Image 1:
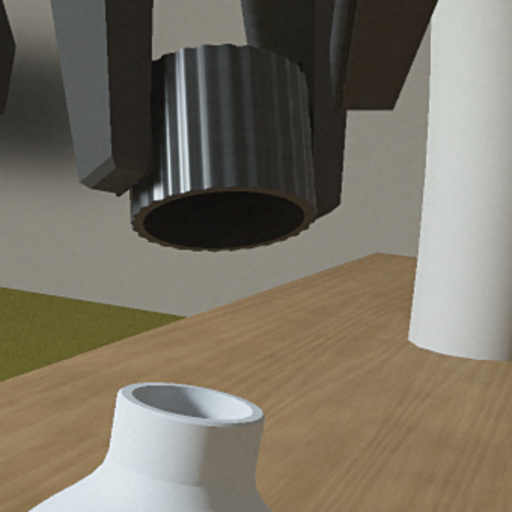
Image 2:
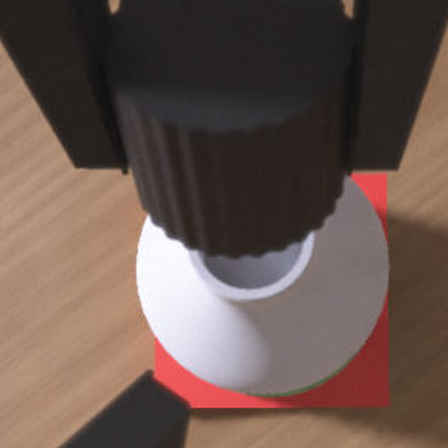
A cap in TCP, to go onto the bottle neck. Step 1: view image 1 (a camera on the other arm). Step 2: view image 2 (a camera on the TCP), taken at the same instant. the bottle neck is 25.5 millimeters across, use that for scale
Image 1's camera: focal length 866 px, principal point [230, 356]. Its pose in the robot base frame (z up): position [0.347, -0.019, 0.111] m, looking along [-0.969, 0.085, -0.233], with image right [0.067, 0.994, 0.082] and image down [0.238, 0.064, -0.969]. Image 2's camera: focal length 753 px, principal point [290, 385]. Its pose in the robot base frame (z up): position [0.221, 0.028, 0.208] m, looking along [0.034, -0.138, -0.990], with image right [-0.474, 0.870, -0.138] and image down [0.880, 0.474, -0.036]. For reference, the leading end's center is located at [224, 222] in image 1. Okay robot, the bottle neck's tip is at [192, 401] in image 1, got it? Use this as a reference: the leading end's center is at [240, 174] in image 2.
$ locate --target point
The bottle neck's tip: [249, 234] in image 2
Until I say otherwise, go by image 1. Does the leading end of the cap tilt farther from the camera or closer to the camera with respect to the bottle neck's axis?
Closer
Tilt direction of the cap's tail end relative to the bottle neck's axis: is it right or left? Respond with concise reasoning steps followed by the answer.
Leading end at [224, 222]
20 mm back along its center line: [218, 111]
If it were straight, that would be at [244, 100]
The difference has a component of 24.6 px left
At about 5.97 px/mm, that's 24.6 / 5.97 = 4.1 mm
Its tail end leans asin(4.1 / 20) = 12° that way, so its leading end points right
Final answer: Left
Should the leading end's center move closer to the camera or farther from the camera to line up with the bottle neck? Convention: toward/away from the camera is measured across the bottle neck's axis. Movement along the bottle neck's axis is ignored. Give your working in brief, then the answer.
Image 1: leading end at [224, 222], bottle neck at [192, 401]
Image 2: leading end at [240, 174], bottle neck at [249, 234]
Let g be the gap along the axis, d the offset away from image 1's camera, and s the offset to the right in image 1
s ≈ 0.3 mm
In image 1 it looks 30.4 mm out along the axis: 0.97 g + 0.23 d = 30.4
In image 2 it looks 2.0 mm across the axis (right is positive): 0.8 d + 0.6 s = 2.0
Solving: g = 30.8 mm, d = 2.3 mm
Final answer: Closer
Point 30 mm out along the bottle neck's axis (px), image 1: [221, 226]
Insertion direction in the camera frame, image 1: [-0.17, 0.97, 0.18]
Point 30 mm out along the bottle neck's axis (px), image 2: [231, 187]
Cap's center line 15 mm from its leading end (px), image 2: [233, 94]
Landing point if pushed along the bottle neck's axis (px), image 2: [257, 225]
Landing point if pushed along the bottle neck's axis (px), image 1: [194, 398]
